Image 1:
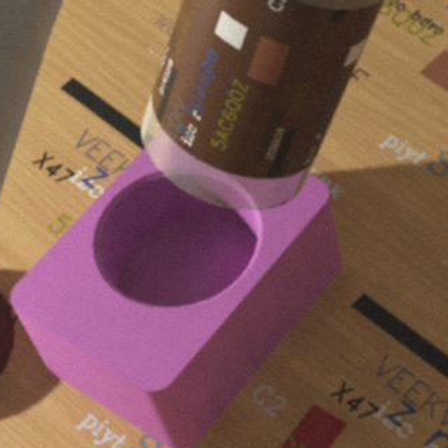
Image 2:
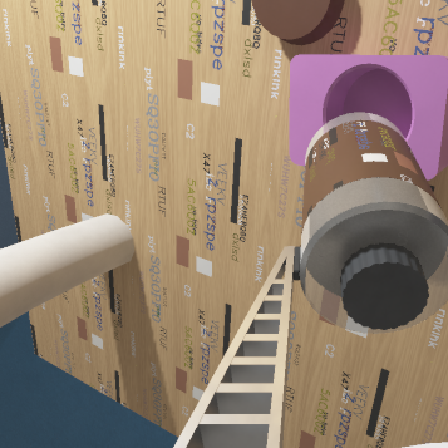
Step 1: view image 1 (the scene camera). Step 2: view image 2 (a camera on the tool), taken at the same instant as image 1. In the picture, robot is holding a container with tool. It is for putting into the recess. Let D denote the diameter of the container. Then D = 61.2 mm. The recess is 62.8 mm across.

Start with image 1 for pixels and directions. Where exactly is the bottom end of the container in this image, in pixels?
(224, 154)

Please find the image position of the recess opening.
(177, 235)

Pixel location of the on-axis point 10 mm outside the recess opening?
(172, 221)

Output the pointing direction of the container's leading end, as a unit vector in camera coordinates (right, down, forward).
[-0.39, 0.65, 0.66]

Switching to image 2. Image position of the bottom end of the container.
(357, 163)

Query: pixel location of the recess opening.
(366, 115)

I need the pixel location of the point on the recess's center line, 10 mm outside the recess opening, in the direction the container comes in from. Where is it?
(361, 116)

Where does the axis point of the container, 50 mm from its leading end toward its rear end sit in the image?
(365, 202)

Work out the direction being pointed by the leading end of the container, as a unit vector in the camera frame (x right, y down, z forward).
[0.00, -0.52, 0.85]

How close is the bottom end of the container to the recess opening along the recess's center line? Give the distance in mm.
52.4 mm

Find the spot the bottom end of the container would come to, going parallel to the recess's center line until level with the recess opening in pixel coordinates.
(384, 151)

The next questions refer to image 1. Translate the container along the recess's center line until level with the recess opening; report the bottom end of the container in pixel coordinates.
(246, 235)

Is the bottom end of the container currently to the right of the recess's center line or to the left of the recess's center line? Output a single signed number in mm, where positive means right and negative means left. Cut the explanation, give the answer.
25.6

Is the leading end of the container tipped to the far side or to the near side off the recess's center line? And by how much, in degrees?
near side, 7 deg

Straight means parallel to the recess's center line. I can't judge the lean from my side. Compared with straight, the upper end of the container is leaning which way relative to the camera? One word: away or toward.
away

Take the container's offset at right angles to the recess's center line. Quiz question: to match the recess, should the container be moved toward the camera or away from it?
Away from it

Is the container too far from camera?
No

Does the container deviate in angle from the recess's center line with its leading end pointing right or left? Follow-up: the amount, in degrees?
left, 28 deg

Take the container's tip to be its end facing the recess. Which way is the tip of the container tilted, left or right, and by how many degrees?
Left, 28 degrees
